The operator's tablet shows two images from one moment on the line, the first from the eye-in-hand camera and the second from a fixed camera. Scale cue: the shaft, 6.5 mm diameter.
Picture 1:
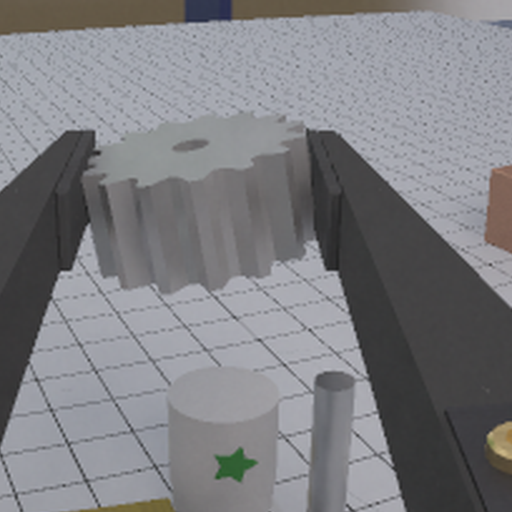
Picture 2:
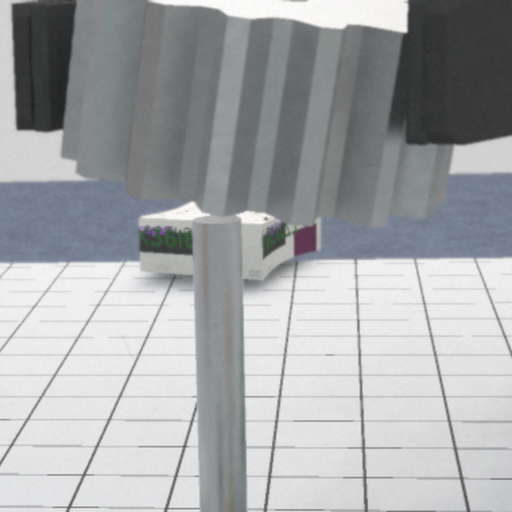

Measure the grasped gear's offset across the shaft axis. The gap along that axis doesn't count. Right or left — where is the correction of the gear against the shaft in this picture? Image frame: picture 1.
Right
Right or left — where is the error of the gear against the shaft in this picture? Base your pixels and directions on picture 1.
Left
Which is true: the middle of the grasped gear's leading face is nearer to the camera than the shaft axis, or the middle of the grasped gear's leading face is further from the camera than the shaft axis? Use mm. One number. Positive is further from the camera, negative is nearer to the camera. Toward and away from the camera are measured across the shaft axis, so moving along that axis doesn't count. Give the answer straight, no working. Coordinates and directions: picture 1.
29.0
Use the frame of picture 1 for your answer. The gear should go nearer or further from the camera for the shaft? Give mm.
Nearer, 29.0 mm.
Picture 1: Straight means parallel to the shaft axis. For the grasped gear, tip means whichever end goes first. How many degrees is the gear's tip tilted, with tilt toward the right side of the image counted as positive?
10°
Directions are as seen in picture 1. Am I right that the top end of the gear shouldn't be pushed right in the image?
No
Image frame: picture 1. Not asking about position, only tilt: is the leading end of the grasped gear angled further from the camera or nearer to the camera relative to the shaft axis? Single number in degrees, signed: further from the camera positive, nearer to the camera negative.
1
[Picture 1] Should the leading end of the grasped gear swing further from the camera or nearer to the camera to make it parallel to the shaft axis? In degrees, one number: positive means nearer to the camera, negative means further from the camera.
1
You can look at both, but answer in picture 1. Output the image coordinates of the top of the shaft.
(335, 380)
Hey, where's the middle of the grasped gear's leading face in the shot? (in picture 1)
(208, 244)
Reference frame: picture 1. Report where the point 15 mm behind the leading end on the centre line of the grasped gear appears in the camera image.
(194, 166)
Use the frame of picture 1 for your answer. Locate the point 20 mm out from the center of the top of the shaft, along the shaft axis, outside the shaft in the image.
(341, 263)
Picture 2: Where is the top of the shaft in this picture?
(216, 219)
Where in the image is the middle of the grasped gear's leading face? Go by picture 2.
(250, 174)
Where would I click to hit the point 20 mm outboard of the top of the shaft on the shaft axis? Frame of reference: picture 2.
(213, 63)
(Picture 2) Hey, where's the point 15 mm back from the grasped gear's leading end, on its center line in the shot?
(270, 33)
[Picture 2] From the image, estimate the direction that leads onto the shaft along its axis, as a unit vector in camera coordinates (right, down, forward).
[0.04, 0.97, 0.24]
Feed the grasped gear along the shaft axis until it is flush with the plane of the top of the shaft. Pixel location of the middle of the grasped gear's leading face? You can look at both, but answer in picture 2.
(252, 277)
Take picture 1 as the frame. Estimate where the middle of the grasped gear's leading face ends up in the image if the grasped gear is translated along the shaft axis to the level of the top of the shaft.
(209, 300)
